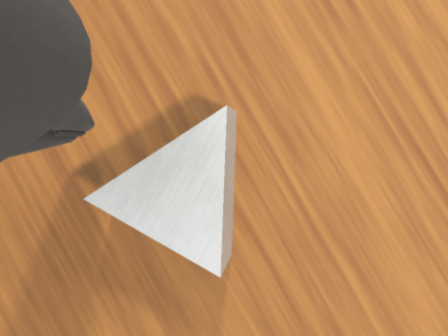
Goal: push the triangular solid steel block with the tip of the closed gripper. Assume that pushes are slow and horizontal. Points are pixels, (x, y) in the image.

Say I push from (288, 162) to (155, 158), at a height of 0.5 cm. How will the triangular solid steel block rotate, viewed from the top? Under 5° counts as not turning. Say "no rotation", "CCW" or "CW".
CCW
